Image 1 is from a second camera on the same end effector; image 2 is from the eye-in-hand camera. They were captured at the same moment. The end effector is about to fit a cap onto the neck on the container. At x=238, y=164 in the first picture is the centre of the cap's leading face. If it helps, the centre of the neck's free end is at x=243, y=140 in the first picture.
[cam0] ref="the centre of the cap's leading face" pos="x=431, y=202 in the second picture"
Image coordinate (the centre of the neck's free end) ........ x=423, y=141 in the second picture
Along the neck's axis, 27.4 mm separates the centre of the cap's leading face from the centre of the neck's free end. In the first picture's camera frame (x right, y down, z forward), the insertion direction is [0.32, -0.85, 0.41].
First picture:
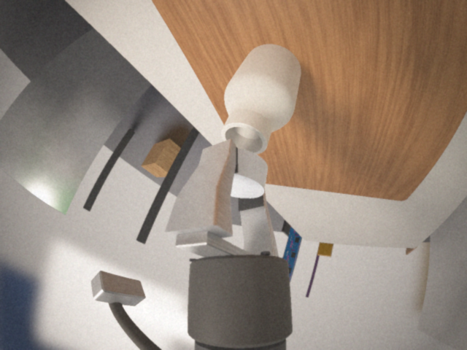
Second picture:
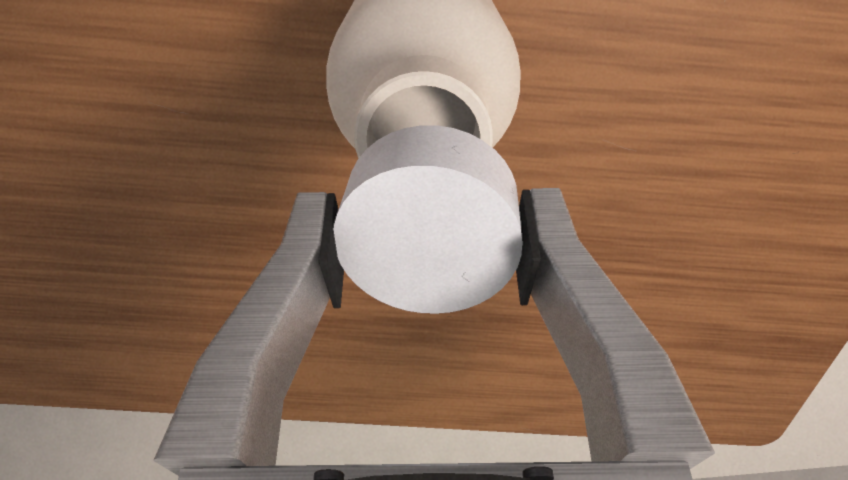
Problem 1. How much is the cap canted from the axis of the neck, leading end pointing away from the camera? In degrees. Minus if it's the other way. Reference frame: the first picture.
-0.4
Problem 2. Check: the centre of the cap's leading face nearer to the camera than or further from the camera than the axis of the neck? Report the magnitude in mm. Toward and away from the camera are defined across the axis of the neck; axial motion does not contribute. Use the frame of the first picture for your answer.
Nearer, 5.5 mm
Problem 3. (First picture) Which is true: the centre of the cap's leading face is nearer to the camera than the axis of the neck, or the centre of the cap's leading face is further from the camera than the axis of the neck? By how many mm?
Nearer, 5.5 mm
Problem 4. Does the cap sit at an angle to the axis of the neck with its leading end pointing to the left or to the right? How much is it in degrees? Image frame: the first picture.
Left, 6.8 degrees
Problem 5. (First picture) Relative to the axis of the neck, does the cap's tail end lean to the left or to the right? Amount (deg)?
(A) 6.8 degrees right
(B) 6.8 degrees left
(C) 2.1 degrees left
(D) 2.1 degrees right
A
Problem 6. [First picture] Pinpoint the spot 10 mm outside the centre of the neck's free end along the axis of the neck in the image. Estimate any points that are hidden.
x=240, y=149
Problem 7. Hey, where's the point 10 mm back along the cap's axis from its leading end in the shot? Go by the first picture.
x=236, y=175
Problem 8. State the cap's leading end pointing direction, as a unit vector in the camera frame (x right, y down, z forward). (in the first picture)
[0.21, -0.89, 0.40]
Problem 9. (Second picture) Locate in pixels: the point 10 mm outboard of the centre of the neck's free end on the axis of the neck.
x=423, y=155
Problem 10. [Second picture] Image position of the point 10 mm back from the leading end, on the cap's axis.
x=429, y=223
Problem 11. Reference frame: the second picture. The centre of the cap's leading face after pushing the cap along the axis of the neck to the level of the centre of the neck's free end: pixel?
x=430, y=159
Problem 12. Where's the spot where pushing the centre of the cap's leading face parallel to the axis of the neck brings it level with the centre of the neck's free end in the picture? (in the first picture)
x=248, y=138
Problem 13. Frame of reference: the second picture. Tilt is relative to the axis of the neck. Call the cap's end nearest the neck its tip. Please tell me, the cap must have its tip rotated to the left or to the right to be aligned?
To the left.
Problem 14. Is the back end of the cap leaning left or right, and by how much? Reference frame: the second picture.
Left, 4.5°
